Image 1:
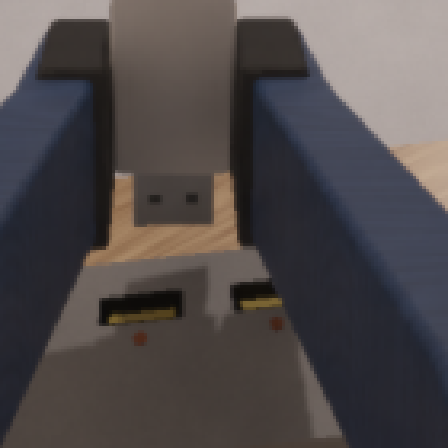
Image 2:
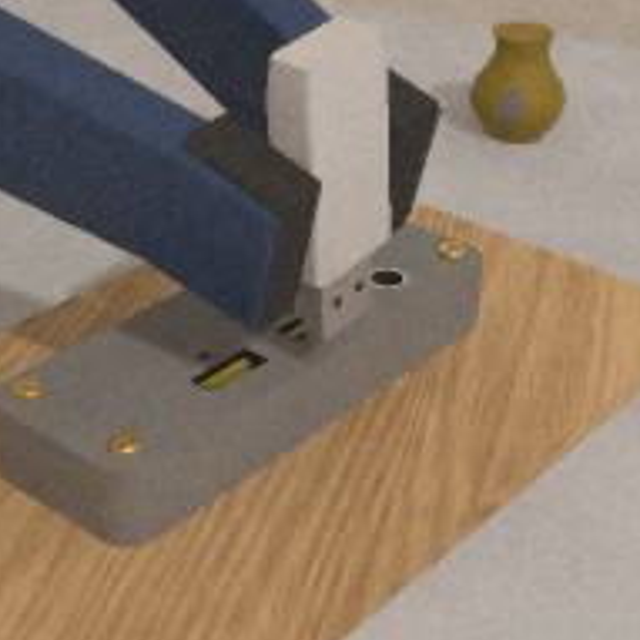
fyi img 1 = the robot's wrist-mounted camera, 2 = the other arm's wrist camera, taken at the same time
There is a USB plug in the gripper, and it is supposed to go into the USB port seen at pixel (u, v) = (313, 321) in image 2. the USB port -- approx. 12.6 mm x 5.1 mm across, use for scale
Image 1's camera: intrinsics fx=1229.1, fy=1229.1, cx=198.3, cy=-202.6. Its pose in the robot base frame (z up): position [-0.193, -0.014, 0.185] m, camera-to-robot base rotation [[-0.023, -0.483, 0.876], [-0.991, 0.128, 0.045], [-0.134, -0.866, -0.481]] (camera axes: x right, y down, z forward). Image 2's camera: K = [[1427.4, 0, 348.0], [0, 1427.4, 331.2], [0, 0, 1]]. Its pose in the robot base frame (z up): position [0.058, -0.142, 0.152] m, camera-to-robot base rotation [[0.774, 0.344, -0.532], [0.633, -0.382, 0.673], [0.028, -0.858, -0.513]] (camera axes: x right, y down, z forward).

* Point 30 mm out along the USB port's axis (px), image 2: (316, 151)
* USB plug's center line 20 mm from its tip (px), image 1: (173, 113)
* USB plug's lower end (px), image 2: (338, 318)
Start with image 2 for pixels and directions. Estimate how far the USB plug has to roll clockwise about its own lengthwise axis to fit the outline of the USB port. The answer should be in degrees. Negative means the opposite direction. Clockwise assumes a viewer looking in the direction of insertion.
0
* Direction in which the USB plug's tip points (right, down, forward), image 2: [0.03, 0.78, 0.62]
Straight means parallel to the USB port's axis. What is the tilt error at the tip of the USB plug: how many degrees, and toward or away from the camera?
8° away from the camera
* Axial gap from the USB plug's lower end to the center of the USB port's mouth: 7 mm
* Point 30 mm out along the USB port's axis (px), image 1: (106, 160)
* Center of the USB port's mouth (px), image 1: (141, 307)
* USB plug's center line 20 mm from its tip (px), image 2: (333, 209)
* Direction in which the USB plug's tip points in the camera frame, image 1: [-0.01, 0.89, 0.45]
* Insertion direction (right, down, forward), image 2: [-0.03, 0.86, 0.51]
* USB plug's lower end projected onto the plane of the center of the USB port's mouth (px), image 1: (180, 248)
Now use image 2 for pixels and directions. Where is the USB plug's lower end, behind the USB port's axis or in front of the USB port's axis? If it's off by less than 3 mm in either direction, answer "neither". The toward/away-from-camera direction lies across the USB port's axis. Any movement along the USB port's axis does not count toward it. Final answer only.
In front
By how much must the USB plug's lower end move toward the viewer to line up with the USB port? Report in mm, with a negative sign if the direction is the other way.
-11
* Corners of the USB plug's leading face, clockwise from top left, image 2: (301, 332), (351, 294), (374, 304), (324, 343)
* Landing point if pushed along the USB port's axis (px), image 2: (337, 357)
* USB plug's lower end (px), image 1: (173, 216)
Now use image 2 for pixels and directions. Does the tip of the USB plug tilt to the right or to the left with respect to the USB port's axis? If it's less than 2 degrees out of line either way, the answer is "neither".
Right
